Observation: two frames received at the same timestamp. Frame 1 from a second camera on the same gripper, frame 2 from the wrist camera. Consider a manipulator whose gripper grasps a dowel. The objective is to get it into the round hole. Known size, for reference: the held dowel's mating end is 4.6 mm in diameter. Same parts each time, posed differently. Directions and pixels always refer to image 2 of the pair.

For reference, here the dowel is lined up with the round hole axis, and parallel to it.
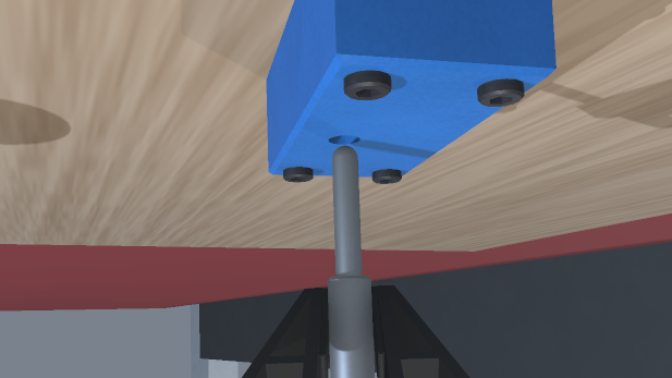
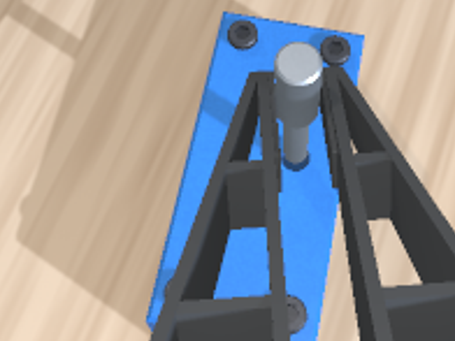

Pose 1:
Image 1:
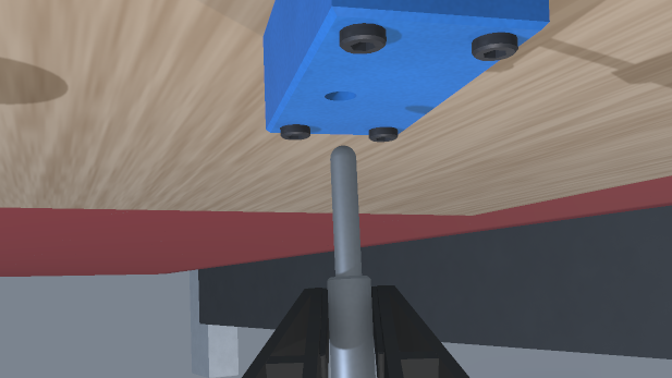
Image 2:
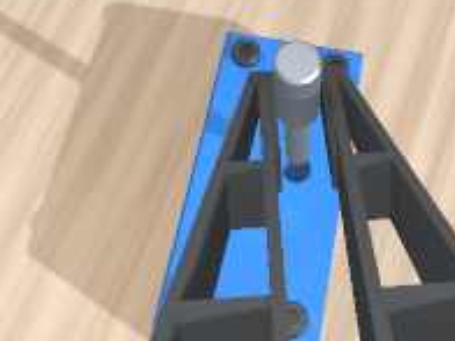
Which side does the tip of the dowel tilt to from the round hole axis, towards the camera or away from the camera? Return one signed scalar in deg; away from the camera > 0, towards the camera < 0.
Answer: 2

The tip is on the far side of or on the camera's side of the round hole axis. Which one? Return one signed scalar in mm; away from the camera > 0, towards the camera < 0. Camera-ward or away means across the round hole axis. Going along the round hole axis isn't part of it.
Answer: -1.1

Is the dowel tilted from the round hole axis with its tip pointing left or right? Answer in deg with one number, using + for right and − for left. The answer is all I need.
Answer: 0

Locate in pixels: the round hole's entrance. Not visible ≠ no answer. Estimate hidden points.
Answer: [296, 169]

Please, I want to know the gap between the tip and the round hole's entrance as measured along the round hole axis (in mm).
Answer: 9.2 mm
